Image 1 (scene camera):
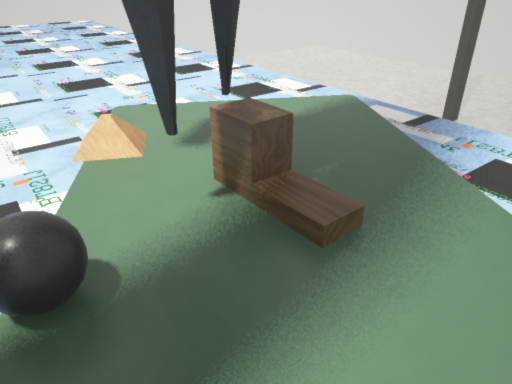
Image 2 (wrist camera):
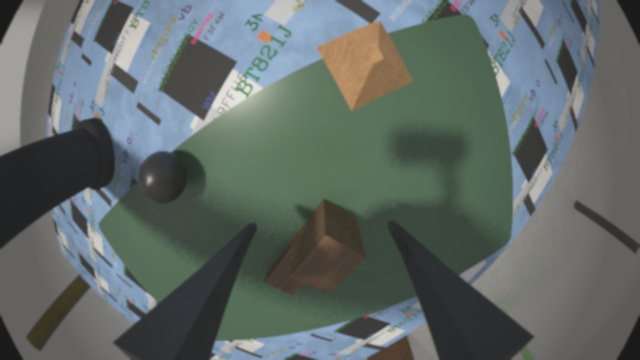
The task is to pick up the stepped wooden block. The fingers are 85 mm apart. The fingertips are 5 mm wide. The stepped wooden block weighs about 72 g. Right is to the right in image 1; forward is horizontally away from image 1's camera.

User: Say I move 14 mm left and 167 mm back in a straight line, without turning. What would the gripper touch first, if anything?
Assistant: The stepped wooden block
